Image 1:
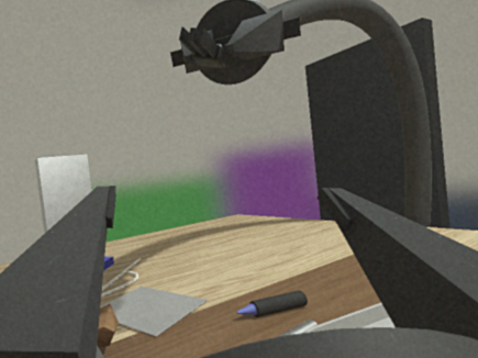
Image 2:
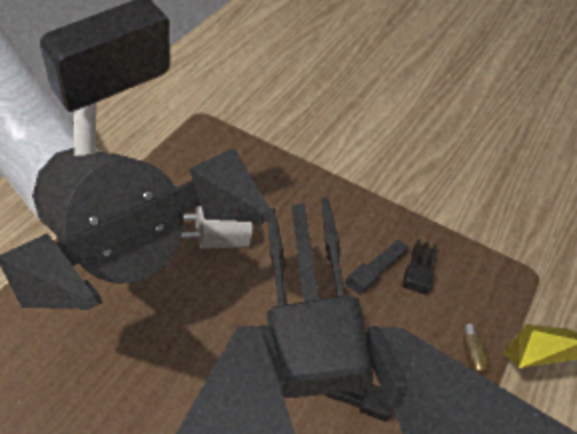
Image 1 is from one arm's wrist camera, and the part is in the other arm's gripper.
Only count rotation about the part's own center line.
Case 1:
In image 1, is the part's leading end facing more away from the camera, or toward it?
Toward
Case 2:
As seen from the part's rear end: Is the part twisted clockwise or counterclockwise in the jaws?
Counterclockwise
